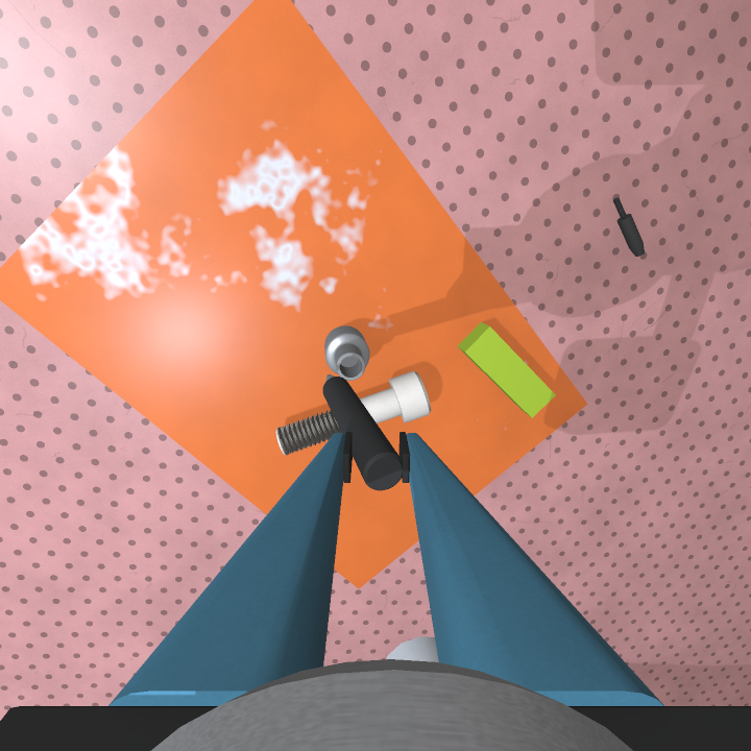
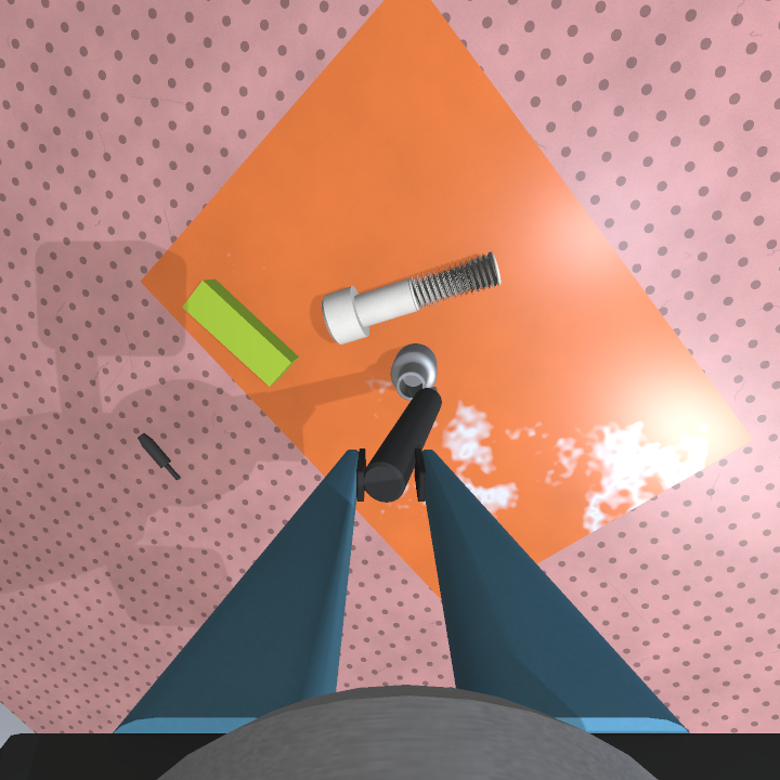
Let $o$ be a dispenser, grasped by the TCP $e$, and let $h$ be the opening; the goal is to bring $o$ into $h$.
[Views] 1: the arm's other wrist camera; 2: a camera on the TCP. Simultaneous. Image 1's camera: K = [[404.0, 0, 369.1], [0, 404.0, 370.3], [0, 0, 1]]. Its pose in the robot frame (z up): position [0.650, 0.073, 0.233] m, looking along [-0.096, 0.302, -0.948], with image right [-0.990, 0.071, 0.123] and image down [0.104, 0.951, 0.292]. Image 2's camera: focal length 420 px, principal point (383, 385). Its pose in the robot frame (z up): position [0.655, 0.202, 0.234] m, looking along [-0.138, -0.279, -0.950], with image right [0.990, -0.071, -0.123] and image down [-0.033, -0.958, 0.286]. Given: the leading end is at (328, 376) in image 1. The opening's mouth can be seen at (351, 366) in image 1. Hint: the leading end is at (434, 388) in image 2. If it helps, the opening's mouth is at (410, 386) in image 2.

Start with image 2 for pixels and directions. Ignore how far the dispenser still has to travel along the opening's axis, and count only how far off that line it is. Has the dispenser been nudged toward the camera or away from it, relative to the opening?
Toward it

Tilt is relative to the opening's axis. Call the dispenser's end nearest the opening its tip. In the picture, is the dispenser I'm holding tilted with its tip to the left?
No

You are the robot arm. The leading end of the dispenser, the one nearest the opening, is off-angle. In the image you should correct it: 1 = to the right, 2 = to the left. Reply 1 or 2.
2
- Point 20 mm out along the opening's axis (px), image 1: (354, 378)
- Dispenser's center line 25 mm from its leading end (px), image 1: (337, 392)
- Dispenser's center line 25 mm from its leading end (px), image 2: (426, 404)
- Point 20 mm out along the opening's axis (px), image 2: (408, 398)
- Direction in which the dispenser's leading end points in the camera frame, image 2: [0.27, -0.27, 0.92]
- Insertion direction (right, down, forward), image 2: [0.12, -0.29, 0.95]
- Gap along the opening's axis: 8.9 mm
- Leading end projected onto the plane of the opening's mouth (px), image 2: (434, 383)
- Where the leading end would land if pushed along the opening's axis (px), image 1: (328, 371)

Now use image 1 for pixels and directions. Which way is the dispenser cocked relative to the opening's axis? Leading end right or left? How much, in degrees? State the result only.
Left, 8°
